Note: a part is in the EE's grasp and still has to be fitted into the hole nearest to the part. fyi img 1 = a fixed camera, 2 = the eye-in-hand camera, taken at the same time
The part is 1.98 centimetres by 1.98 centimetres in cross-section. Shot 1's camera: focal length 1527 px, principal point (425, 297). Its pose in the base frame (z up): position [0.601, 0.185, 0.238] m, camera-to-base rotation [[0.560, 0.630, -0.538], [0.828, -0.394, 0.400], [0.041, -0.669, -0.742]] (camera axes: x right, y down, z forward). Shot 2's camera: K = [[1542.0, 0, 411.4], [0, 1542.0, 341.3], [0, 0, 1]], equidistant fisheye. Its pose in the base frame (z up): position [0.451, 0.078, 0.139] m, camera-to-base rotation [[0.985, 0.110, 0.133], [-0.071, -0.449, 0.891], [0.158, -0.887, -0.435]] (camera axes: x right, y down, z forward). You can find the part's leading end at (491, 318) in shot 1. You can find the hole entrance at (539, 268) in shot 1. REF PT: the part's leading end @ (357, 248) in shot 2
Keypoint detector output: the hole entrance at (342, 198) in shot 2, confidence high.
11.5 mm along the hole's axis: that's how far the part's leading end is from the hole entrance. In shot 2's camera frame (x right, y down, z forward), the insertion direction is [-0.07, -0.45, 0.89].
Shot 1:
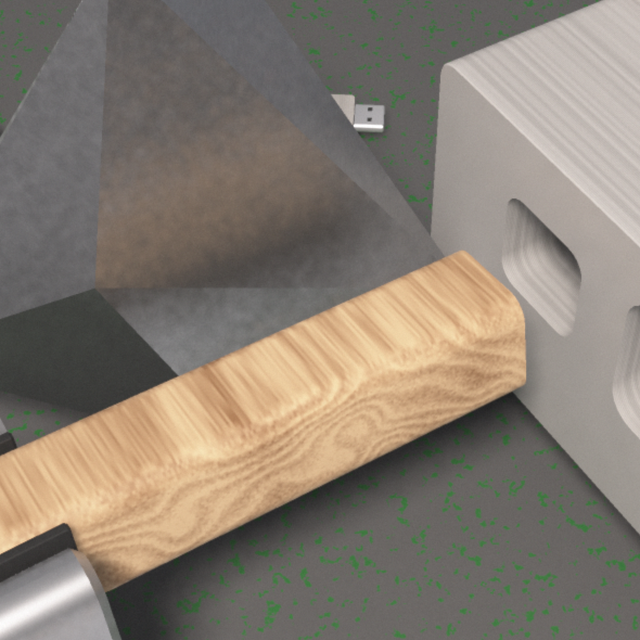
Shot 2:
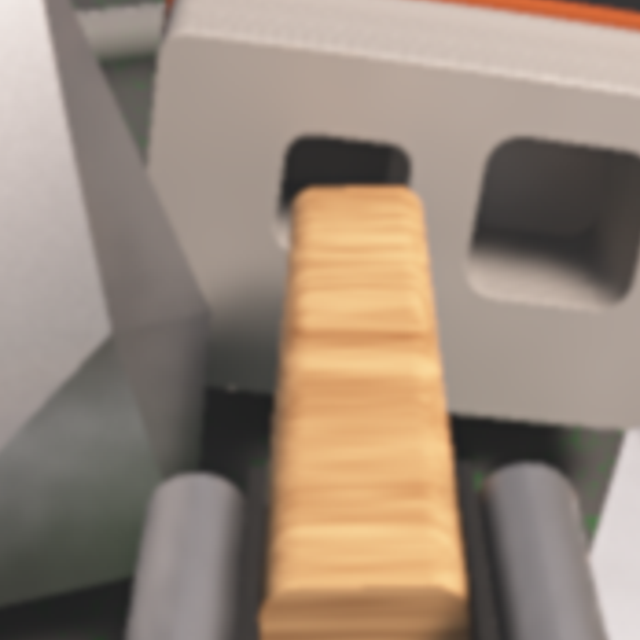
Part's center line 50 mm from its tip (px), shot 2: (360, 412)

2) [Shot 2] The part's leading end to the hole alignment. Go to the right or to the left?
Left

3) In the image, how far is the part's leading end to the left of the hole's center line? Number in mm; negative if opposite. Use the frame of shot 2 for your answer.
-1.6
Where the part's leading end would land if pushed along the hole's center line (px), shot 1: (546, 291)
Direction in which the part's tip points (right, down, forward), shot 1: [0.84, -0.38, 0.37]
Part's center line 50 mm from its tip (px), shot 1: (222, 444)

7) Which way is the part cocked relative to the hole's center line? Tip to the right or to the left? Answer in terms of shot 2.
Right

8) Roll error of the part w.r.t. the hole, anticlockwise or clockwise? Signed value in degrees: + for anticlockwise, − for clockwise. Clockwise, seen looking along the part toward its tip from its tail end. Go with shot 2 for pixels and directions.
10

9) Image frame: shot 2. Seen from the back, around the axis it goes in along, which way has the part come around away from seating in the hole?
Counterclockwise
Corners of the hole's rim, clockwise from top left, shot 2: (287, 130), (416, 146), (396, 264), (271, 249)
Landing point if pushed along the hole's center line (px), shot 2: (354, 220)

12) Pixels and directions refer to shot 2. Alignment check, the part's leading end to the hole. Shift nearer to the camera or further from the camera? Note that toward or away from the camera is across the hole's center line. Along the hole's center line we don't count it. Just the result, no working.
Nearer

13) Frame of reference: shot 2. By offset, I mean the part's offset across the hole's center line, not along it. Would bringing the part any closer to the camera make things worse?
No

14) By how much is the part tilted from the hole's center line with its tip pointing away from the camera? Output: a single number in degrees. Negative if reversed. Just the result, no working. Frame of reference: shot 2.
0
